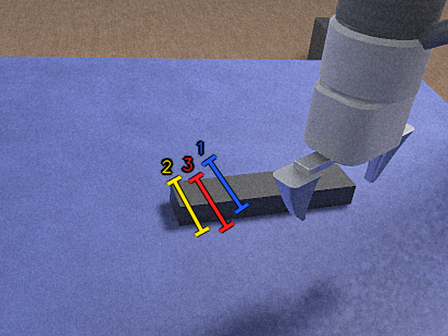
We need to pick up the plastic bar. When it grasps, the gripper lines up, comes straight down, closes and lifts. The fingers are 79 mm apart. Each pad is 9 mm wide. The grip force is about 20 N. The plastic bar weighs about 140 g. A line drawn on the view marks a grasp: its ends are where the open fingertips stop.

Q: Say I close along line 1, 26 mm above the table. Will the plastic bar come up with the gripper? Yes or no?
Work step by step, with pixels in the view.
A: Open fingertips: (209, 160) and (241, 208)
Way in: clear.
Between the pads: nothing. They close 4 mm short of it.
Answer: No
